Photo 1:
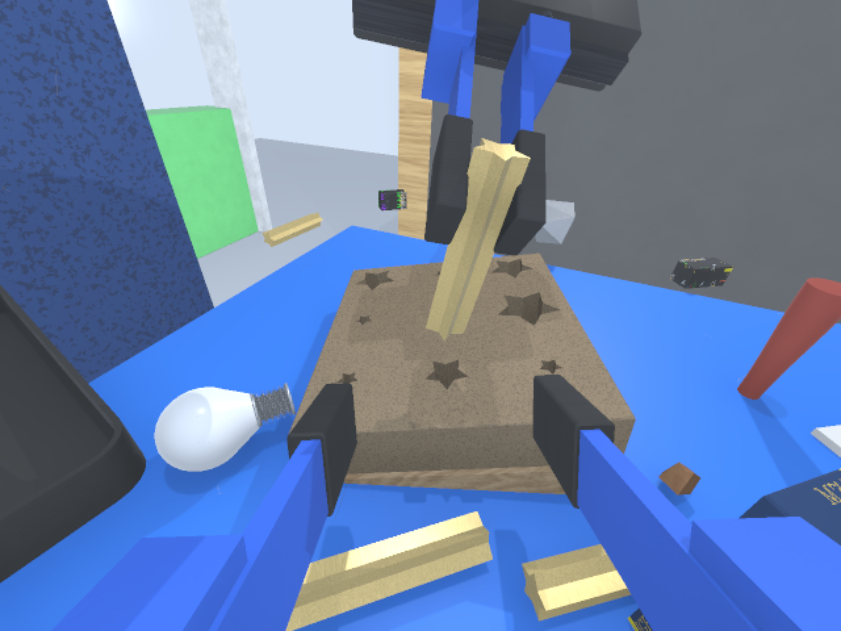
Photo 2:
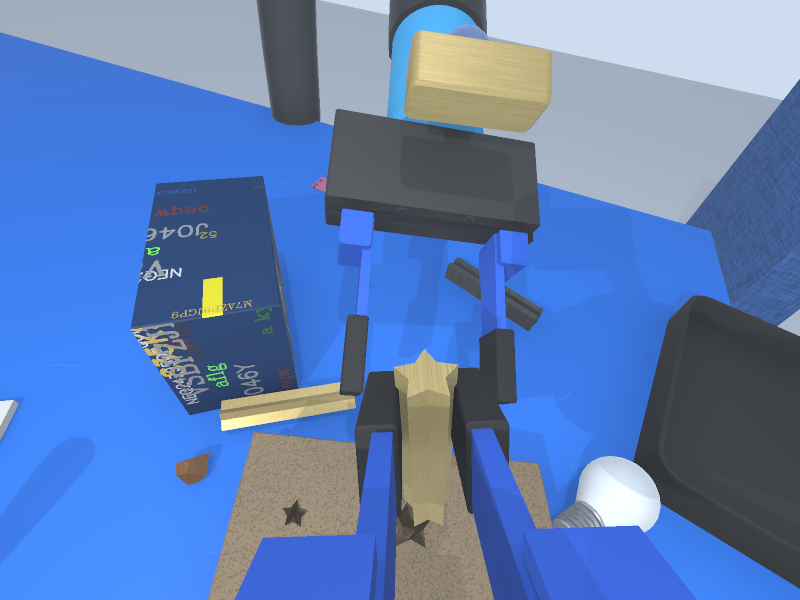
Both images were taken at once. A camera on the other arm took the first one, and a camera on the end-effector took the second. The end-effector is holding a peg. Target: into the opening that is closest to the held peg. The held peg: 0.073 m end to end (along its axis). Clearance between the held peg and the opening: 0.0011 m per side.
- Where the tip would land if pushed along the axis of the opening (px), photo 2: x=407, y=522
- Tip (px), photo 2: x=427, y=505
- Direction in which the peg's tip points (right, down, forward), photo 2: [0.05, 0.78, 0.63]
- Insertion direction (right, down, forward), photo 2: [-0.25, 0.65, 0.72]
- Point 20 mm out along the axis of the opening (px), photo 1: x=442, y=339
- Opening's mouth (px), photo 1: x=446, y=372
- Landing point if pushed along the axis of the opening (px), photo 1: x=448, y=372
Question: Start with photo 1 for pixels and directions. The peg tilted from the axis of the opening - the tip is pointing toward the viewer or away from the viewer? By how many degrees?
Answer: 10° away
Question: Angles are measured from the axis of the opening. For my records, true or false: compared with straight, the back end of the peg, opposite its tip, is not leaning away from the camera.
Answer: True
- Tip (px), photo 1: x=444, y=326
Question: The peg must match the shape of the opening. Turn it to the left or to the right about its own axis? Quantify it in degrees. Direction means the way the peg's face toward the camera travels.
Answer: 1° left
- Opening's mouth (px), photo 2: x=410, y=522
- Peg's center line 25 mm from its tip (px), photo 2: x=426, y=471
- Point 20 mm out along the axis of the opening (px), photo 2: x=424, y=510
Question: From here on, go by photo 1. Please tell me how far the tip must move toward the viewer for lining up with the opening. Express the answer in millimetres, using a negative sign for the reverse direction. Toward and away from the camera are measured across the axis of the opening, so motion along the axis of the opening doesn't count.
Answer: 0
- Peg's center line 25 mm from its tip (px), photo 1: x=459, y=280
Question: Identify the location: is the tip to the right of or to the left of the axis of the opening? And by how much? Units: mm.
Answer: 1 mm right
